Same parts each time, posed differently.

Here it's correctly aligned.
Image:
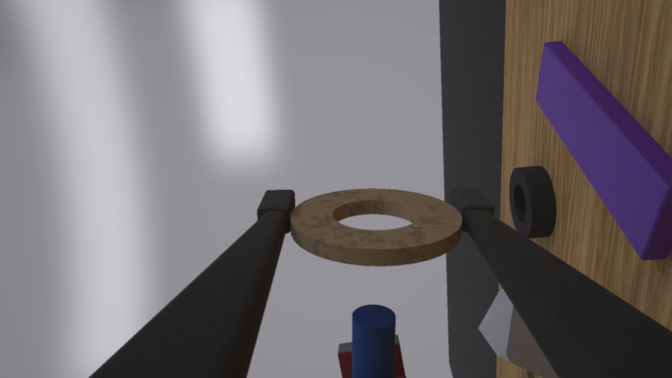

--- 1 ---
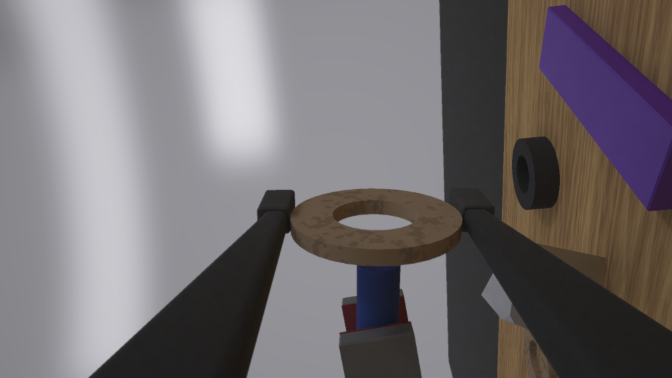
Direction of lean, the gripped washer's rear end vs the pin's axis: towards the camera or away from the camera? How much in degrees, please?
0°
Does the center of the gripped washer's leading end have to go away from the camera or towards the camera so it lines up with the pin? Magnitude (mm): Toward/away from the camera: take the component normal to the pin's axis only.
4 mm away
